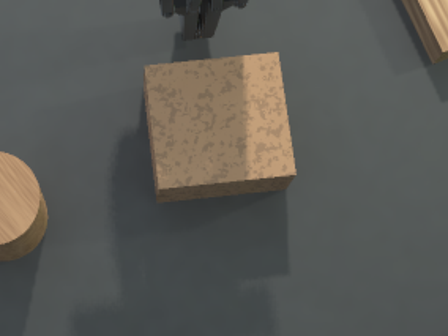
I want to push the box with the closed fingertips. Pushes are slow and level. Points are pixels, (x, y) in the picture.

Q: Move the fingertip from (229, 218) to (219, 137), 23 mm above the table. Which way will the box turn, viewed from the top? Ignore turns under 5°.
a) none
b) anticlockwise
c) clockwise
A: a
